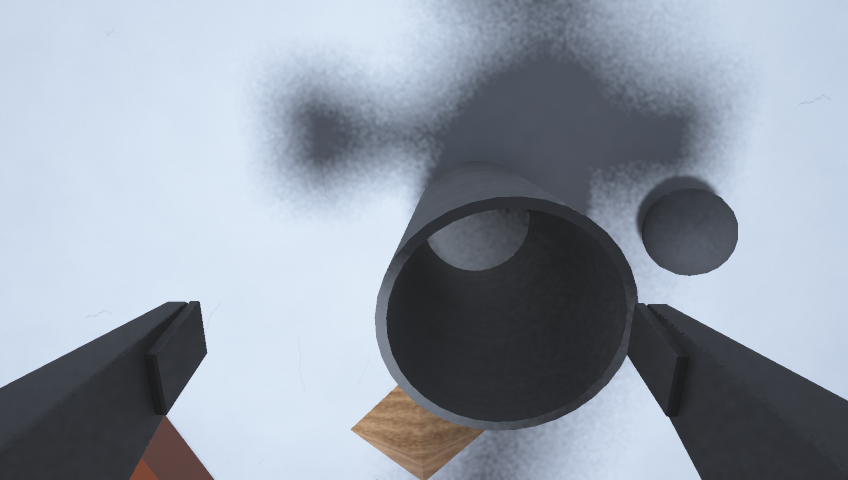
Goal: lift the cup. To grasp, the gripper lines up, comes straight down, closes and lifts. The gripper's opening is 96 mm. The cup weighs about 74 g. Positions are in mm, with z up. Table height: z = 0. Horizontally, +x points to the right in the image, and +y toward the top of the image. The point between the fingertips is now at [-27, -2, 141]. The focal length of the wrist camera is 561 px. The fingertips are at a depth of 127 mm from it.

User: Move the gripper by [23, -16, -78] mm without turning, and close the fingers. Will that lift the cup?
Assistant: Yes

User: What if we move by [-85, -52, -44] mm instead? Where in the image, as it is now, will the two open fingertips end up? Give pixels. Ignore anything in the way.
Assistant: [14, 402] and [306, 403]

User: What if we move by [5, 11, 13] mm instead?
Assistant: [196, 310] and [682, 313]

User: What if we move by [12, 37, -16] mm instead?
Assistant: [261, 149] and [680, 152]

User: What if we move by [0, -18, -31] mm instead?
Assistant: [251, 328] and [584, 330]
